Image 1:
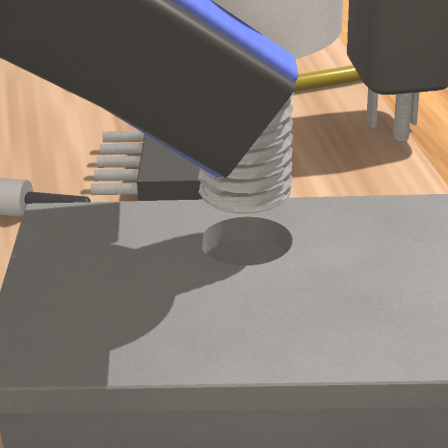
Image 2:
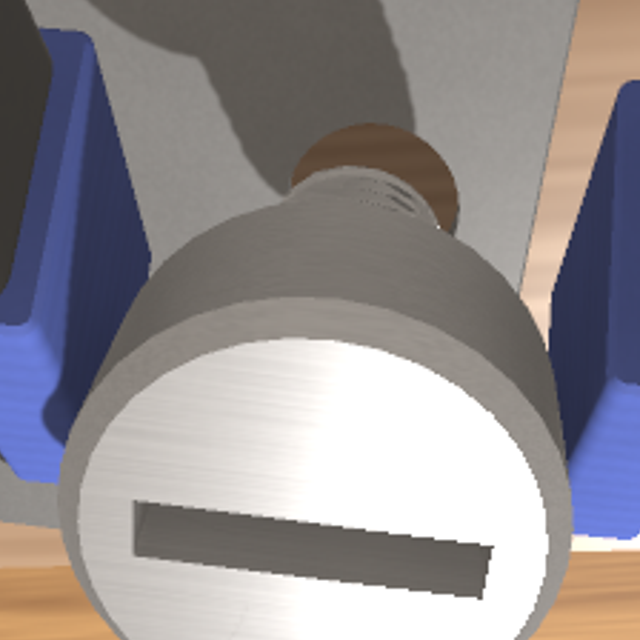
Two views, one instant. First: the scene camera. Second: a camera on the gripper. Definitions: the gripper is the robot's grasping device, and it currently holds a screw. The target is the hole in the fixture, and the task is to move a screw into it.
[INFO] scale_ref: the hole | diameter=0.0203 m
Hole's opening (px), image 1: (246, 240)
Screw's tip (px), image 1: (245, 192)
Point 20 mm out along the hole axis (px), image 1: (244, 157)
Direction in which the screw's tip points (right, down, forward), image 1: [0.04, 0.80, 0.60]
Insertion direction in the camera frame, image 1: [0.04, 0.80, 0.60]
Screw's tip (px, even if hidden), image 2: (355, 252)
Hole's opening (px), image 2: (372, 210)
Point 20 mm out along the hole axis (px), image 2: (361, 281)
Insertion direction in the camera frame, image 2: [0.08, -0.57, 0.82]
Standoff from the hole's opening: 12.6 mm
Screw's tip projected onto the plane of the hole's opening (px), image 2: (362, 209)
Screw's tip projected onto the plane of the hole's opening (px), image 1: (246, 243)

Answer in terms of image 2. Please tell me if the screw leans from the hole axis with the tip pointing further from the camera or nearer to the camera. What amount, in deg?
0°

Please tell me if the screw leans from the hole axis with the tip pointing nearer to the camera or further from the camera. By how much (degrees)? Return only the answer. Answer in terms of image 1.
0°
